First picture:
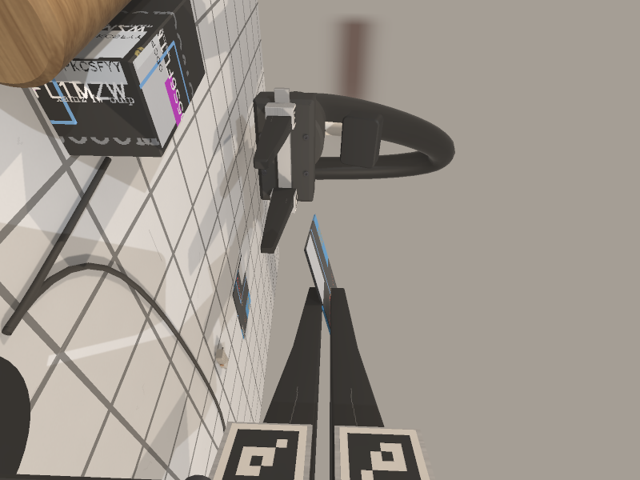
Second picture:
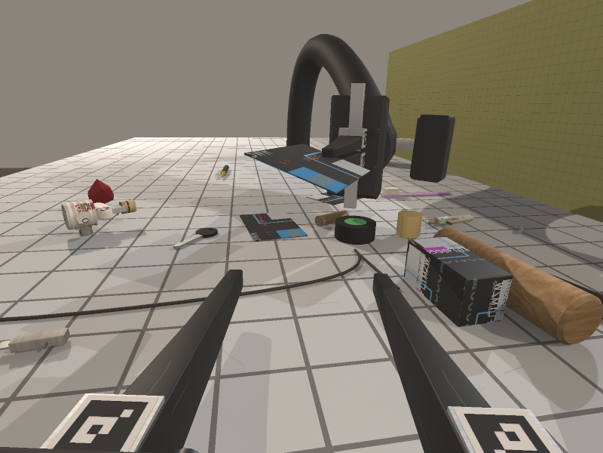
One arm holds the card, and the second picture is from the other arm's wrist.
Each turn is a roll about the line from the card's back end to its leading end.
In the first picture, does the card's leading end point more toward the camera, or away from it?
Away
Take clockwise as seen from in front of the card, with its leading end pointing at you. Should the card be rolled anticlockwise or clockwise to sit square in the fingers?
Anticlockwise
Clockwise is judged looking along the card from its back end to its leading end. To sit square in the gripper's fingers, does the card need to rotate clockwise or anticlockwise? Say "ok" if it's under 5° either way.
Clockwise
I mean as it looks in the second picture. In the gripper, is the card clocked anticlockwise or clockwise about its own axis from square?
Clockwise
